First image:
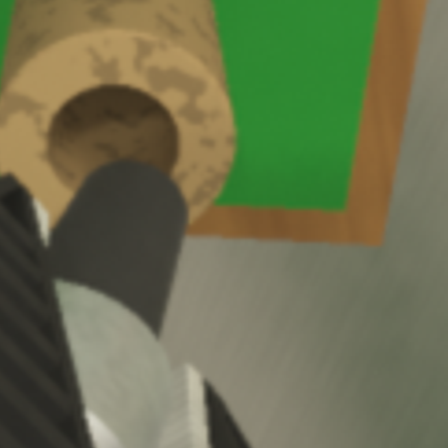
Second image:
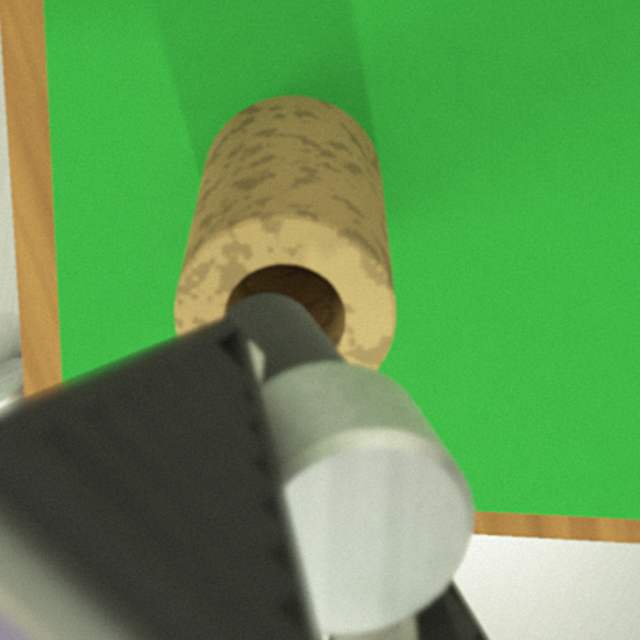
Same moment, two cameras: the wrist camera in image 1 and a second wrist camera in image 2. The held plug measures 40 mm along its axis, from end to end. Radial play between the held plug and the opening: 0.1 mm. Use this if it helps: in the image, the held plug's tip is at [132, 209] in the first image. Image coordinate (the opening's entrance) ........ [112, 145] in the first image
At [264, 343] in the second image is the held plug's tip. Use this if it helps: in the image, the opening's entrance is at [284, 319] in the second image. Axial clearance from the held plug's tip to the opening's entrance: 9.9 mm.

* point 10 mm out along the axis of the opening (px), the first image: [112, 189]
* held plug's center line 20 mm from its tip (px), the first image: [80, 329]
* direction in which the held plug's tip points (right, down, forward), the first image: [0.27, -0.55, 0.79]
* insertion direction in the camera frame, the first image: [0.03, -0.51, 0.86]
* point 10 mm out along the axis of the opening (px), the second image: [282, 361]
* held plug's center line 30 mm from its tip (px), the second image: [332, 480]
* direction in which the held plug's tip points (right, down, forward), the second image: [-0.20, -0.43, 0.88]
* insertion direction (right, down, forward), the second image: [0.03, -0.51, 0.86]
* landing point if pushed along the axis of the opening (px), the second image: [267, 301]
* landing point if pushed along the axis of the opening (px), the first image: [131, 164]

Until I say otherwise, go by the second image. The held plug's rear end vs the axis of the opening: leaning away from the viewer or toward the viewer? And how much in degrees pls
toward, 5°

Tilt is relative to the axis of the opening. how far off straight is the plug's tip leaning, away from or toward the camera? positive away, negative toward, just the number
+5°

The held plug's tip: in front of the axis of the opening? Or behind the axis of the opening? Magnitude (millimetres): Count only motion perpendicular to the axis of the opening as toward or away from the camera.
in front, 2.1 mm

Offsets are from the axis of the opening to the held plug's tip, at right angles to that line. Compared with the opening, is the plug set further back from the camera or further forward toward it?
Further forward

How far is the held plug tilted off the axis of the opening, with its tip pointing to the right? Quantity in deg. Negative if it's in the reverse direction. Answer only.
-13

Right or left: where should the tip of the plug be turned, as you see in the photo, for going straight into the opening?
right
